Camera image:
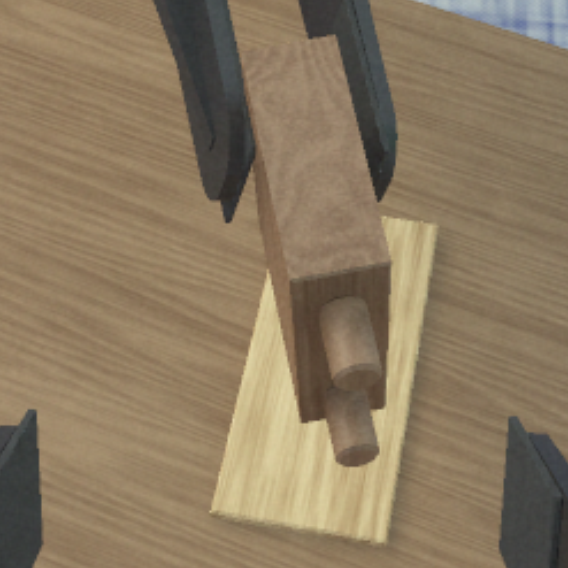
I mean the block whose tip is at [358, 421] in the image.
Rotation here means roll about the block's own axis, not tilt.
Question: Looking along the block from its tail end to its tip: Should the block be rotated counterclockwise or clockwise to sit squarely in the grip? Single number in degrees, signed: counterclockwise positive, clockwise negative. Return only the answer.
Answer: 18

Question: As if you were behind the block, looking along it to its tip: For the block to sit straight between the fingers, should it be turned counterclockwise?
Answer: yes

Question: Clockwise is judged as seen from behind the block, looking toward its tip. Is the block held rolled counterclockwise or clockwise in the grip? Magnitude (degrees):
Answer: clockwise, 18°

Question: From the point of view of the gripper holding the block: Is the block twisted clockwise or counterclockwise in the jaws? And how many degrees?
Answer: clockwise, 18°
